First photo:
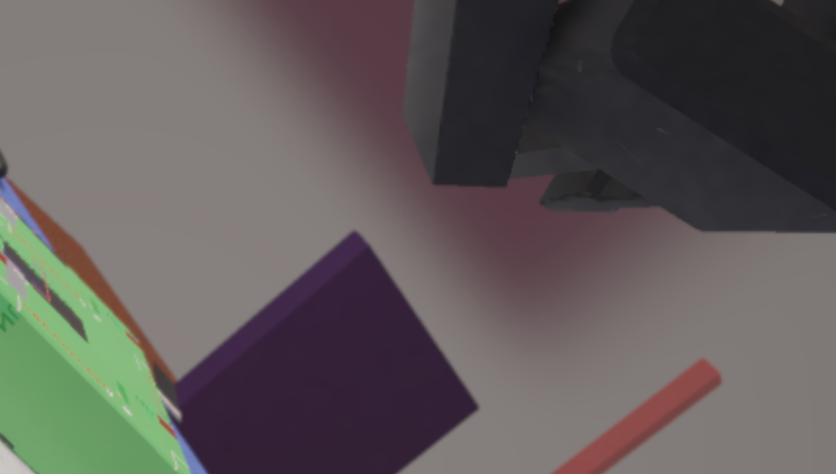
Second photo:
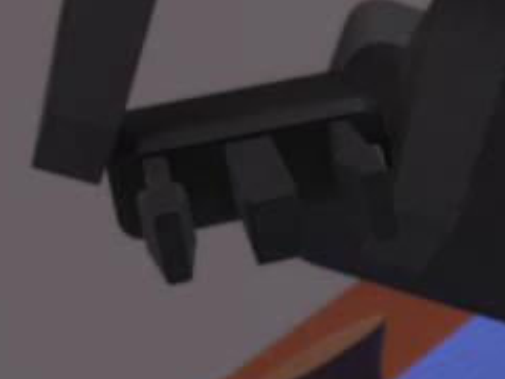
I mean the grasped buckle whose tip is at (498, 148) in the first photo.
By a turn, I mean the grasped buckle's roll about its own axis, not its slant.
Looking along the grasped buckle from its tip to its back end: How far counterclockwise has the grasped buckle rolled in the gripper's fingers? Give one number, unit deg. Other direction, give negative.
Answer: 27
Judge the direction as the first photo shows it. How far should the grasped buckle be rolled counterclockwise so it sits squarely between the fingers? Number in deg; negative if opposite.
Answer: 27
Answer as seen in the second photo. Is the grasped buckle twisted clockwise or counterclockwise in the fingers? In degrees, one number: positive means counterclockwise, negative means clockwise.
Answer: 27
